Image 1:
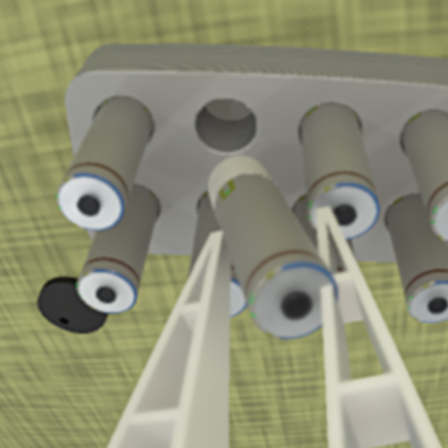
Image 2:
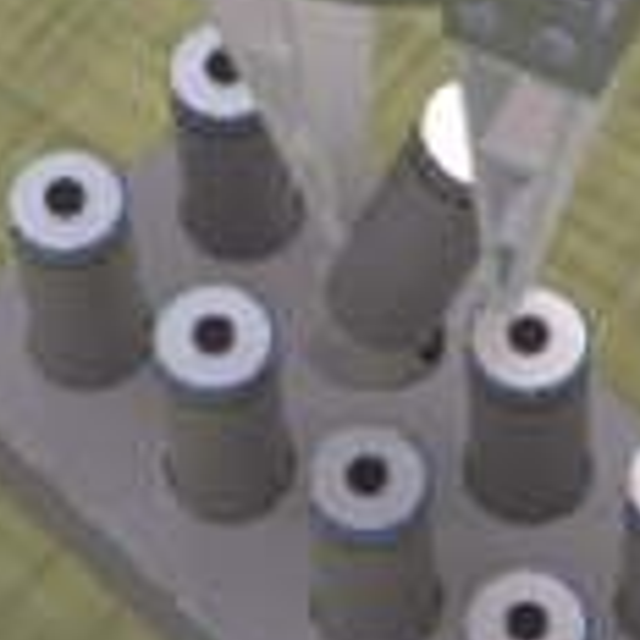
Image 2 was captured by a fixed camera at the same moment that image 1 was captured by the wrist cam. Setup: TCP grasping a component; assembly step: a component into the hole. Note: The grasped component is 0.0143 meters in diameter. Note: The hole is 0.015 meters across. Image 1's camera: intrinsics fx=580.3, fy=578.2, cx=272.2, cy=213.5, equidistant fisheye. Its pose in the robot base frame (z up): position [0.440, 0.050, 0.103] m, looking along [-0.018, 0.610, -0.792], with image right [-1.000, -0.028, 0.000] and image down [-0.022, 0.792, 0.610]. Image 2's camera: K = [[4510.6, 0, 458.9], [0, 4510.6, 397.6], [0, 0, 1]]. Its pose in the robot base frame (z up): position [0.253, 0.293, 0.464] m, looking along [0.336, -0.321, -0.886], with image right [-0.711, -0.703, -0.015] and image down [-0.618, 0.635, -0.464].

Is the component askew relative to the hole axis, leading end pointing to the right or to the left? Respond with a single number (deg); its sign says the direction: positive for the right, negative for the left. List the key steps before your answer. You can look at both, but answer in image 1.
Leading end at (238, 184)
50 mm back along its center line: (295, 303)
If it were straight, that would be at (225, 358)
The difference has a component of 61.9 px to the right
At about 6.27 px/mm, that's 61.9 / 6.27 = 9.9 mm
Its rear end leans asin(9.9 / 50) = 11° that way, so its leading end points to the left
=> -11
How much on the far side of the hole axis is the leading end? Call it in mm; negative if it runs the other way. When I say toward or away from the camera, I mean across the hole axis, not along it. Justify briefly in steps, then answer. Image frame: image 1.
Image 1: leading end at (238, 184), hole at (225, 127)
Image 2: leading end at (356, 340), hole at (383, 335)
Let g be the gap along the axis, d the offset away from image 1's camera, and s the offset to the right in image 1
s ≈ 4.4 mm
In image 1 it looks 12.7 mm out along the axis: 0.49 g + 0.87 d - 0.03 s = 12.7
In image 2 it looks -0.4 mm out along the axis: 0.48 g - 0.51 d - 0.71 s = -0.4
Solving: g = 13.4 mm, d = 7.2 mm
=> 7.2
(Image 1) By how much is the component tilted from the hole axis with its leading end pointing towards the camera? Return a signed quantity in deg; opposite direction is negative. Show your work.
Leading end at (238, 184)
50 mm back along its center line: (295, 303)
If it were straight, that would be at (225, 358)
The difference has a component of 49.0 px nearer to the camera
At about 4.09 px/mm, that's 49.0 / 4.09 = 12.0 mm
Its rear end leans asin(12.0 / 50) = 14° that way, so its leading end points further from the camera
=> -14
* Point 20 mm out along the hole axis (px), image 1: (219, 172)
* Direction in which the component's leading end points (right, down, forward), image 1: [-0.23, -0.41, 0.88]
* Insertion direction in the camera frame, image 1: [0.00, -0.61, 0.79]
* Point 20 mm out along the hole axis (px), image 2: (378, 255)
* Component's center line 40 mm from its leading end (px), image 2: (456, 177)
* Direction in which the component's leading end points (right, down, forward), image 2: [-0.30, 0.44, 0.85]
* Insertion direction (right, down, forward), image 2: [0.02, 0.46, 0.89]
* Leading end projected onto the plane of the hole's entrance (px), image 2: (360, 393)
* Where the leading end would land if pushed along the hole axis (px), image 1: (241, 154)
